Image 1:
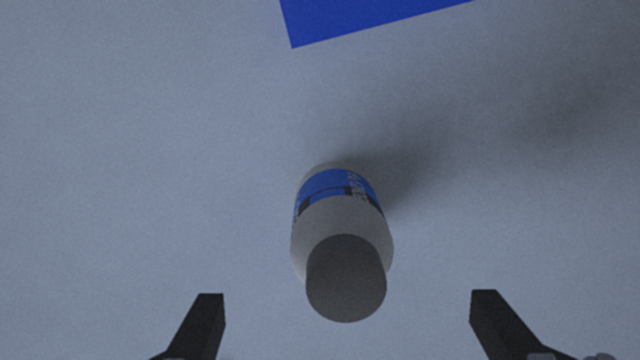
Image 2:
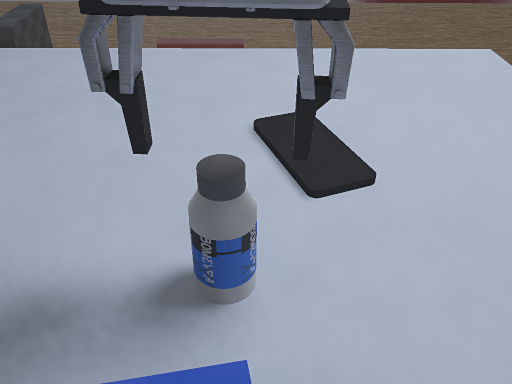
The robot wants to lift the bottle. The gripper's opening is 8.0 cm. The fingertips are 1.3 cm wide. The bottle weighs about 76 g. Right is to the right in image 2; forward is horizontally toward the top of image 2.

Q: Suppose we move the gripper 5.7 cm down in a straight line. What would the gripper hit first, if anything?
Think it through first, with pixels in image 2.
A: Path of the gripper's tip: (221, 151) to (224, 229)
Height above the table: 10.1 cm to 4.4 cm
Nothing is in the way.
Answer: Nothing
